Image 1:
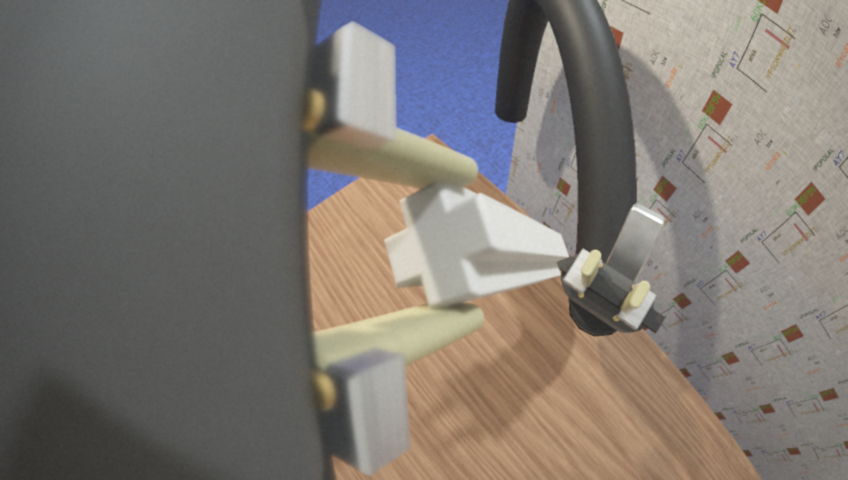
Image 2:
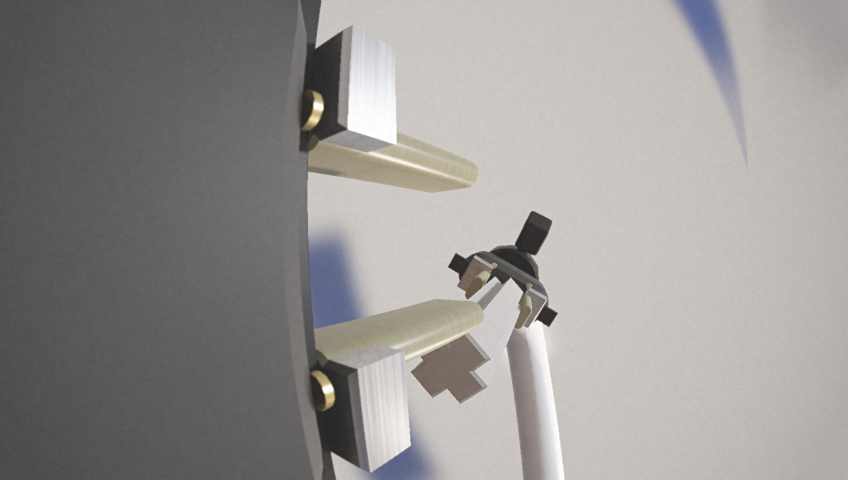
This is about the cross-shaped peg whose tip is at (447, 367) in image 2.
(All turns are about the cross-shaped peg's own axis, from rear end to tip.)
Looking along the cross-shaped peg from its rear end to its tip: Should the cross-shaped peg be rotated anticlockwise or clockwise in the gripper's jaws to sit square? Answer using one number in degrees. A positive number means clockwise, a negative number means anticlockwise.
+18.5
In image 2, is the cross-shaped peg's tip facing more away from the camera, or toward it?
Toward
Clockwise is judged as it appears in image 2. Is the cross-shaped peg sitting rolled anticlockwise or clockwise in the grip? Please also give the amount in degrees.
Clockwise, 18.5 degrees
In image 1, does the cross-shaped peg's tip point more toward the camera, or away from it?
Away
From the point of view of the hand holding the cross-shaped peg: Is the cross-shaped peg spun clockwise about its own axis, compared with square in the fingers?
No
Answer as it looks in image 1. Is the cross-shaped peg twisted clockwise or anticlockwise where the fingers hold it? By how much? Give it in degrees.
Anticlockwise, 18.5 degrees
